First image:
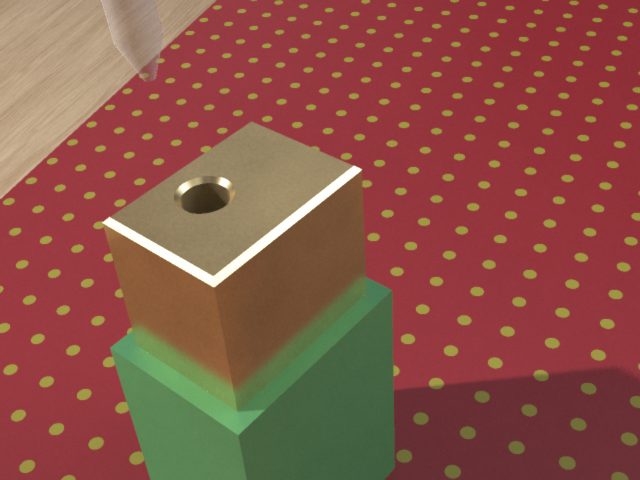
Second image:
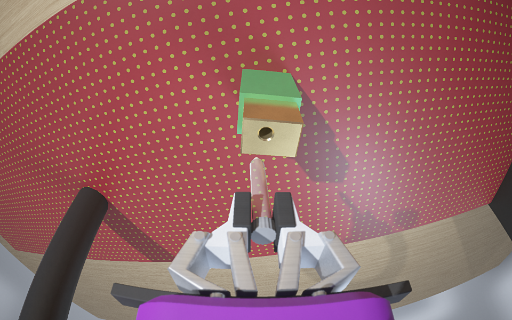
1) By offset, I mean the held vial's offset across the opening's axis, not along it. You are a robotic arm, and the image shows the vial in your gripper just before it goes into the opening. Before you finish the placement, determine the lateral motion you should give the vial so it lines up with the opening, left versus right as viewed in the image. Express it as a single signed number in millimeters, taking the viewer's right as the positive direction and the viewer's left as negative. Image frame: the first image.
+6.7 mm
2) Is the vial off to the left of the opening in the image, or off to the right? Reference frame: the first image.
It's off to the left.
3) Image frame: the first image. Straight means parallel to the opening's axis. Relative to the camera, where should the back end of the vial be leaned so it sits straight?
Toward the camera
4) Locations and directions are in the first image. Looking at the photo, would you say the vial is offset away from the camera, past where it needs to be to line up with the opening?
No
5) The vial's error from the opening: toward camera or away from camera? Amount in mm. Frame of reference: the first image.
Toward camera, 5.1 mm.
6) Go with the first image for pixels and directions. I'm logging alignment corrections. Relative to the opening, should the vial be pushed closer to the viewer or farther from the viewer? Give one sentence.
It should be pushed farther from the viewer.
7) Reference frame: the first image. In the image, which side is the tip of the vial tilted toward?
Right
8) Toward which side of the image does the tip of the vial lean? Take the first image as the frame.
Right
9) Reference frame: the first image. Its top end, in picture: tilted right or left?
left
